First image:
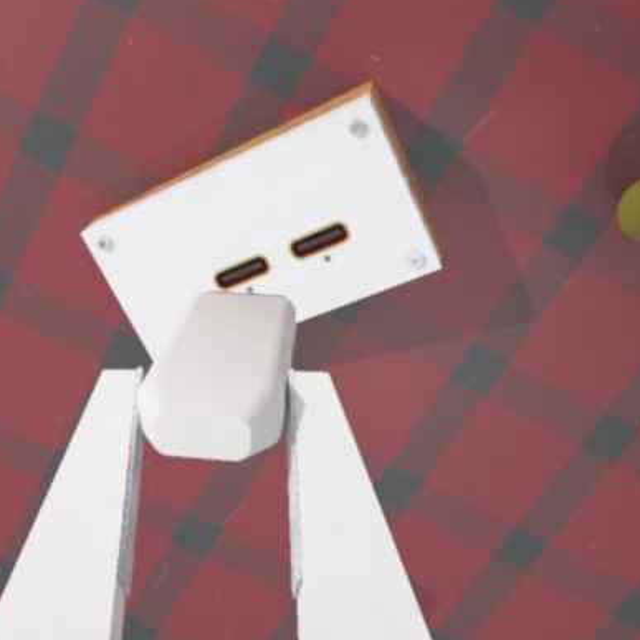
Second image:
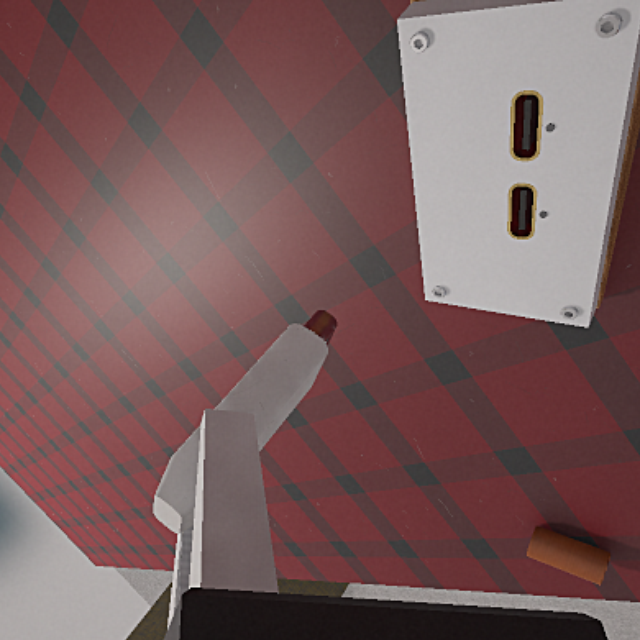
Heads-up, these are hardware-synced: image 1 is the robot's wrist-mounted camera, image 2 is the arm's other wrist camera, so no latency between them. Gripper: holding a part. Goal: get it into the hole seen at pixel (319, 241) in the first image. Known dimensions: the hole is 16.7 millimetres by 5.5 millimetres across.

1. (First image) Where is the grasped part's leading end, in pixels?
[246, 305]
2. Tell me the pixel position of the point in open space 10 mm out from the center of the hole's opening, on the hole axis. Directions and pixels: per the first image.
[315, 253]
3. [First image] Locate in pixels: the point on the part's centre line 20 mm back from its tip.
[231, 347]
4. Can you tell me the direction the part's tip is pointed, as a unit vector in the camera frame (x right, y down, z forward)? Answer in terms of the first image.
[0.13, -0.31, 0.94]
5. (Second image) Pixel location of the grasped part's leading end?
[319, 336]
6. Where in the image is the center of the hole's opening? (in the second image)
[525, 127]
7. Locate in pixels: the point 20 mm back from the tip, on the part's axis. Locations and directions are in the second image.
[263, 402]
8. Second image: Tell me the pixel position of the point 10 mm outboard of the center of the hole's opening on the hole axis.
[512, 150]
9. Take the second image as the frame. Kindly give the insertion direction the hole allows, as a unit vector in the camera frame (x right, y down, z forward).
[0.54, -0.73, 0.43]
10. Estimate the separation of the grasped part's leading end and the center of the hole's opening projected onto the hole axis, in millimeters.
79
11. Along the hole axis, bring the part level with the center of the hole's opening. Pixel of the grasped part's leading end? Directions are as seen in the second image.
[461, 126]
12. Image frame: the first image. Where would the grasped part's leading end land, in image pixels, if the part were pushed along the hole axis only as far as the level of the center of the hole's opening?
[296, 190]
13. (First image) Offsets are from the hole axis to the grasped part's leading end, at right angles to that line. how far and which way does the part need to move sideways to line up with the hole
11 mm right
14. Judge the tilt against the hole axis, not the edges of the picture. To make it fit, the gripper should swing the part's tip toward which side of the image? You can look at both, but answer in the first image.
Right
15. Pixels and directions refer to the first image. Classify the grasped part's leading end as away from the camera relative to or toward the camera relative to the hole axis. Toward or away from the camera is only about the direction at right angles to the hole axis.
Toward
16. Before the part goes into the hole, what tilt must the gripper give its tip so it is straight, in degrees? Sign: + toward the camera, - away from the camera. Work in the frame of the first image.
+5.4°
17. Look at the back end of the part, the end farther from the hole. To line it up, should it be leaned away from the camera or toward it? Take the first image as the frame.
Away
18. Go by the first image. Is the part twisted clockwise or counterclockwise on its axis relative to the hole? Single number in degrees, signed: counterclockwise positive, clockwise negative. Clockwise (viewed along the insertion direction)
-27.4
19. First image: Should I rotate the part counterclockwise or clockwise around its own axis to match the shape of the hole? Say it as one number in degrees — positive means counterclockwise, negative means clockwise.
27.4
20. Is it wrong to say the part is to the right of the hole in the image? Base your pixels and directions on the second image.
Yes
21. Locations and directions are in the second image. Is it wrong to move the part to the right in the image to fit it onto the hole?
No
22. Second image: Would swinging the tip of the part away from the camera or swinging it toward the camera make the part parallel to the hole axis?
Toward
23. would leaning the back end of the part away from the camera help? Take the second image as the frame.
yes
